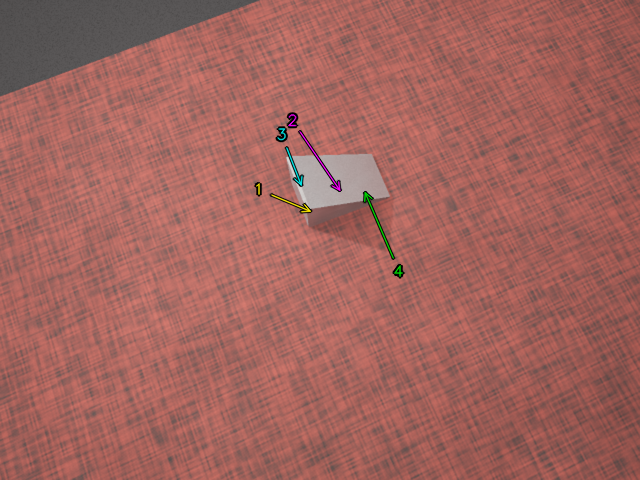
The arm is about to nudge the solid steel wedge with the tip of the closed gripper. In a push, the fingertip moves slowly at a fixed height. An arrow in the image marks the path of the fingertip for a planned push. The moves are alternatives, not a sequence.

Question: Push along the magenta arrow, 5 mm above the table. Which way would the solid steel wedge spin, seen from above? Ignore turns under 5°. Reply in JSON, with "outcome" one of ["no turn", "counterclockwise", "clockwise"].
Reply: {"outcome": "clockwise"}

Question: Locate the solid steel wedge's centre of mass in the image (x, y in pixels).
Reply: [329, 187]

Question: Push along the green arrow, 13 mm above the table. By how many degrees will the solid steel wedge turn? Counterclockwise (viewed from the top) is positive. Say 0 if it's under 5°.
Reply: 23
